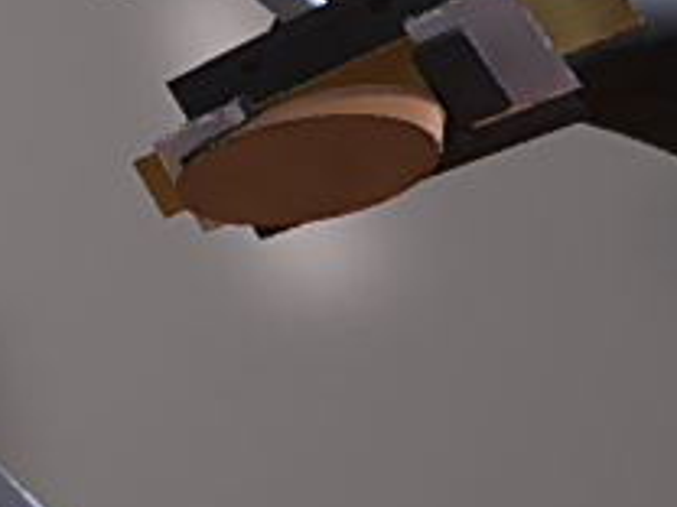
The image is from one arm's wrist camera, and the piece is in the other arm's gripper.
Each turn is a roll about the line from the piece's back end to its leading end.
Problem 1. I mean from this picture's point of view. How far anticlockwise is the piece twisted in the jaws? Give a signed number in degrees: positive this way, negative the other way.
-12

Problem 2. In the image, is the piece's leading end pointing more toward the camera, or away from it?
Toward

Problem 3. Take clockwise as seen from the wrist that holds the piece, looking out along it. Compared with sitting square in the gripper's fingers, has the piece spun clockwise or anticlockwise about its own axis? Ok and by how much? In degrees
Anticlockwise, 12°

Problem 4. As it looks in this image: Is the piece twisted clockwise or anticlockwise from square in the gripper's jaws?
Clockwise

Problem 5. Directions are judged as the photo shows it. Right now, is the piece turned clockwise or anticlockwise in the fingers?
Clockwise
